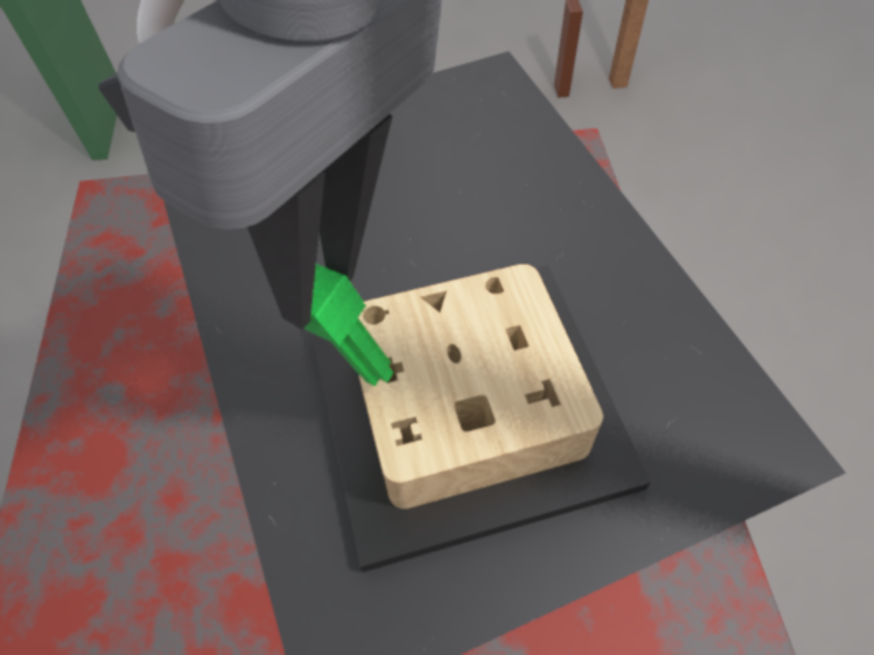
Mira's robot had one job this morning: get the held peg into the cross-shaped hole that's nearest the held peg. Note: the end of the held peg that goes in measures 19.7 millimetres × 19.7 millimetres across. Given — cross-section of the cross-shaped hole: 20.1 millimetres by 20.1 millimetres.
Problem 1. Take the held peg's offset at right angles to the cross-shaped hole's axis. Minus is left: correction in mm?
7.3 mm
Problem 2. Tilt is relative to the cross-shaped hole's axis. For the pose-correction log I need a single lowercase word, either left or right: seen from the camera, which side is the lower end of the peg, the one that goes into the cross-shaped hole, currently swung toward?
right
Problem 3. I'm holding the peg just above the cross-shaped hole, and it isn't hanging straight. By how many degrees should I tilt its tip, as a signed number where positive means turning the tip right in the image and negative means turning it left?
-14.1°
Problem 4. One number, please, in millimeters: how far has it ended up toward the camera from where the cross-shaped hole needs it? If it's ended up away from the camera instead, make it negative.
+13.2 mm
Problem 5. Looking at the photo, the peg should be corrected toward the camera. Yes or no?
No
